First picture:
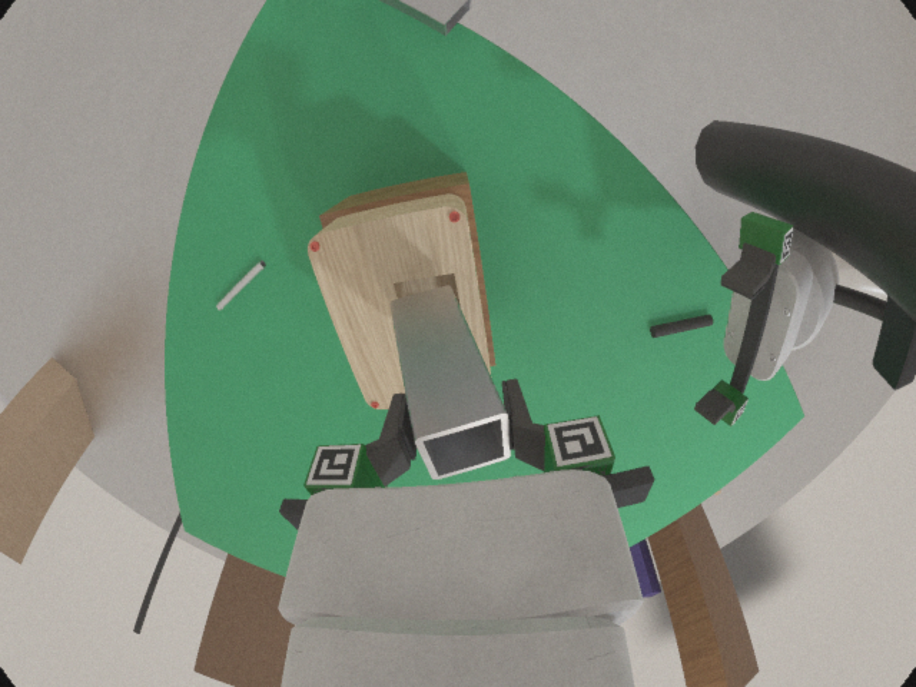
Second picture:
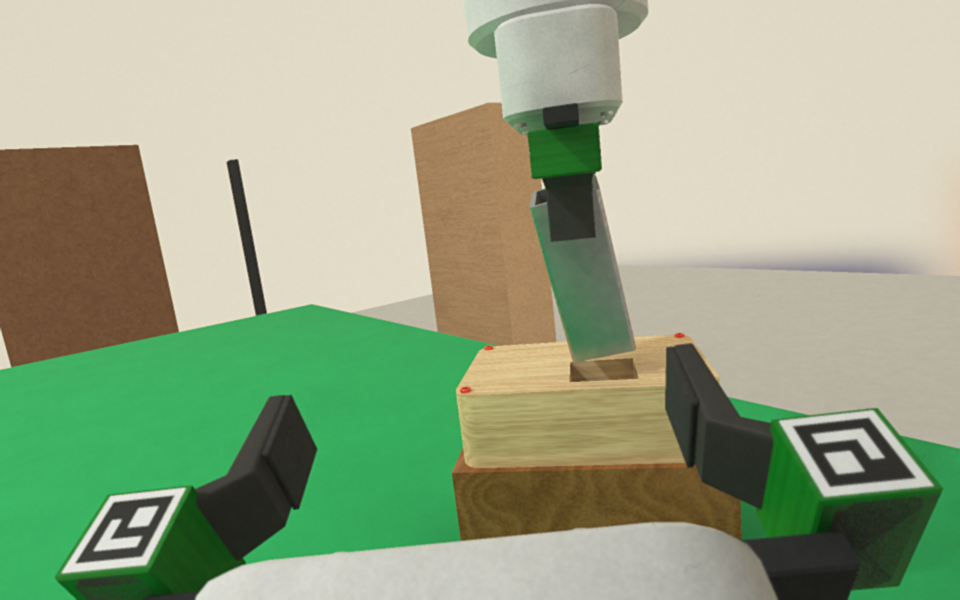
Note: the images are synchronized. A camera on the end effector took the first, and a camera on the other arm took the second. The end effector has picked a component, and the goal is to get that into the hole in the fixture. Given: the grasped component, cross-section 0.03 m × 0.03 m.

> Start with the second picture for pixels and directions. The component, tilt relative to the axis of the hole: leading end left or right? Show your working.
Leading end at [601, 341]
50 mm back along its center line: [578, 247]
If it were straight, that would be at [593, 239]
The difference has a component of 16.0 px left
At about 2.2 px/mm, that's 16.0 / 2.2 = 7.3 mm
Its back end leans asin(7.3 / 50) = 8° that way, so its leading end points right
So: right
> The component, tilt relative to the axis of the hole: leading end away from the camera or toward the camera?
away
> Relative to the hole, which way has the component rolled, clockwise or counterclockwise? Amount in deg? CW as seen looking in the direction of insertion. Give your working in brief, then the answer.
Across its leading end, its midline runs from [571, 347] to [633, 335]
Matched to the hole, that would run from [571, 347] to [633, 335]
So it's rolled about 0°
So: 0°
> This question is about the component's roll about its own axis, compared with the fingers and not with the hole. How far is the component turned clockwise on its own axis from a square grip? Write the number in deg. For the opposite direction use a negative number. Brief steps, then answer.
Across its leading end, its midline runs from [571, 347] to [633, 335]
Square in the fingers, that would run from [571, 348] to [632, 334]
So it's rolled about 1° clockwise
So: 1
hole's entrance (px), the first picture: [429, 305]
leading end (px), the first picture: [426, 317]
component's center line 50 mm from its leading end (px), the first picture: [449, 392]
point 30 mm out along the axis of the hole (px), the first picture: [425, 336]
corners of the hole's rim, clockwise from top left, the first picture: [393, 283], [454, 273], [464, 326], [407, 334]
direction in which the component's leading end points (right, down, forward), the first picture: [-0.24, -0.63, 0.74]
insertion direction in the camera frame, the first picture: [0.00, -0.56, 0.83]
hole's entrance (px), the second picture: [602, 369]
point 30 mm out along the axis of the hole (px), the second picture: [597, 310]
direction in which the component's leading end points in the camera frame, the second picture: [0.29, 0.89, 0.36]
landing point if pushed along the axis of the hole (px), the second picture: [604, 369]
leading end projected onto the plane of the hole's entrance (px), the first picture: [428, 304]
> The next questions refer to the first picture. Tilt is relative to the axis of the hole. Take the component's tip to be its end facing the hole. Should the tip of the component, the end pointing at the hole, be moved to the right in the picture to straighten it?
Yes
